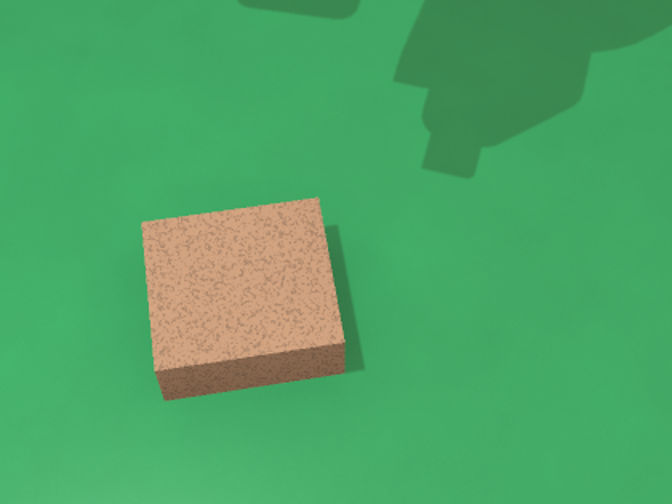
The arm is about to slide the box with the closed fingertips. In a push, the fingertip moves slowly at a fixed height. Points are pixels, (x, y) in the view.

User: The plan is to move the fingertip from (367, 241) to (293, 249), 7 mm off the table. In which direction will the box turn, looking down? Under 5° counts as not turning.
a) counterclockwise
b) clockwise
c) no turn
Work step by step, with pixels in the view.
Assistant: In the view, it goes mostly left.
The center of mass is at (242, 297). Projected to the push's height, it's at (244, 306).
The push's line passes above the center of mass.
Pushing left, above the center of mass, turns it counterclockwise.
Answer: a
